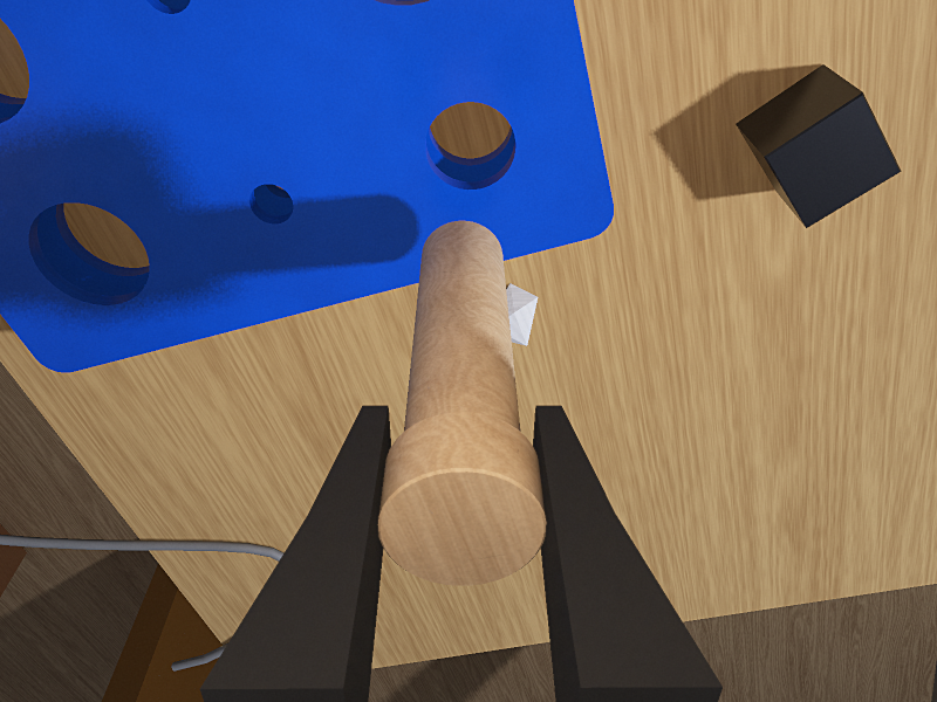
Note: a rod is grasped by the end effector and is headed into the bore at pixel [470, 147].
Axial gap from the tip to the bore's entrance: 25 mm
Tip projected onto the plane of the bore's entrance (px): [462, 220]
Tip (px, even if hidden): [462, 255]
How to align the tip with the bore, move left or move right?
Right
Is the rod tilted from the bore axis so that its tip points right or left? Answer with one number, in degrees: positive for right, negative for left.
0
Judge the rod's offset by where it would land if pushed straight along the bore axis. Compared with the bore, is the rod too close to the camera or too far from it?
Too far
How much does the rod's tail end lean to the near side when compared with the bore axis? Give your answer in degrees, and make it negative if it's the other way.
2
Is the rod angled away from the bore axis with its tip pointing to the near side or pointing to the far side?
Far side
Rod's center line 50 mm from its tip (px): [462, 340]
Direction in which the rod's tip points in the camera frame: [-0.01, -0.56, 0.83]
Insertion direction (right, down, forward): [0.00, -0.59, 0.81]
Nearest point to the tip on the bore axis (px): [470, 178]
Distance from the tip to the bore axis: 26 mm
